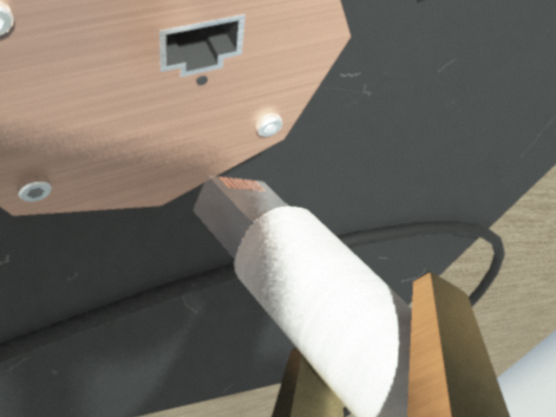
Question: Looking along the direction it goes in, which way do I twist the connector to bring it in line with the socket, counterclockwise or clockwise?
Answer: Twist it 30° counterclockwise.
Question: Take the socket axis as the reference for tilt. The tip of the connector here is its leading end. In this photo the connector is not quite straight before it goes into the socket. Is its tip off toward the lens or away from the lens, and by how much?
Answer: Away from the lens, 16°
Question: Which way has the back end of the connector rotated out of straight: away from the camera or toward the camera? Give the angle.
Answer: Toward the camera, 16°
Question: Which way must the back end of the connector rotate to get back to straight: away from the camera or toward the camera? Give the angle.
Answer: Away from the camera, 16°
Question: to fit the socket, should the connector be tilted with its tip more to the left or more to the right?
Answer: right
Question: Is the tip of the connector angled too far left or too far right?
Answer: Too far left
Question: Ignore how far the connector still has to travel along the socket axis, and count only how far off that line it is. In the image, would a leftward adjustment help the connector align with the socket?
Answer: No
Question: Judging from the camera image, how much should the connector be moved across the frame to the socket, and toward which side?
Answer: 7.4 mm toward the right
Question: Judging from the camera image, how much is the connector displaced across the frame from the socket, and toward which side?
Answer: 7.4 mm toward the left
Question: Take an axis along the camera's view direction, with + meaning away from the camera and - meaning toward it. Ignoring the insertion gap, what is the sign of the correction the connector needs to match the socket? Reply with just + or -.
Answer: -
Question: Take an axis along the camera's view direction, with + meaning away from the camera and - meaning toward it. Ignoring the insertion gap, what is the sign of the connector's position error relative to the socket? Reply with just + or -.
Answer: +
